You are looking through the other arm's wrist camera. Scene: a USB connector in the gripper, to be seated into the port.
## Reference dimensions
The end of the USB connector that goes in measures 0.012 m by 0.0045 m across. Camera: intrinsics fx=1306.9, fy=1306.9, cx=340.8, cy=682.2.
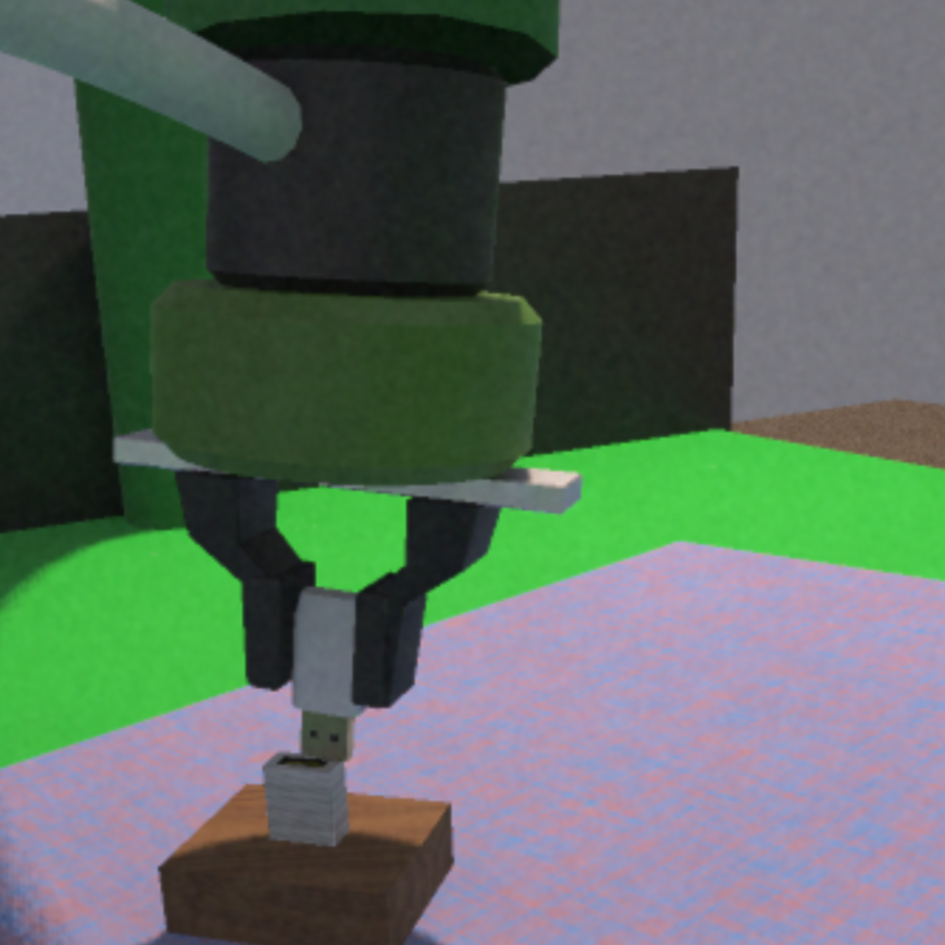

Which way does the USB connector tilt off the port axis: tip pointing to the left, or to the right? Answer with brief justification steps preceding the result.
Tip at (326, 755)
30 mm back along its center line: (331, 635)
If it were straight, that would be at (316, 635)
The difference has a component of 15.0 px to the right
At about 4.32 px/mm, that's 15.0 / 4.32 = 3.5 mm
Its rear end leans asin(3.5 / 30) = 7° that way, so its tip points to the left
Answer: Left
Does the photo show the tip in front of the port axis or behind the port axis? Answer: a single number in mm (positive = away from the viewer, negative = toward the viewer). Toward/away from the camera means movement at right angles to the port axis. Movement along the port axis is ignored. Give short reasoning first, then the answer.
Tip at (326, 755), port at (303, 762)
Gap along the axis ≈ 0.8 mm
Pushed straight in, it lands at (326, 758)
Its miss has a component of 1.5 px away from the viewer
Scale that way ≈ 1.61 px/mm
Offset = 1.5 / 1.61 = 0.9 mm
Answer: 0.9
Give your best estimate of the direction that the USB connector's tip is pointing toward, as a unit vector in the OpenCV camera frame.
[-0.04, 0.94, 0.33]
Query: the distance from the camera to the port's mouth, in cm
31.2 cm
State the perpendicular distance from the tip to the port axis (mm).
5.7
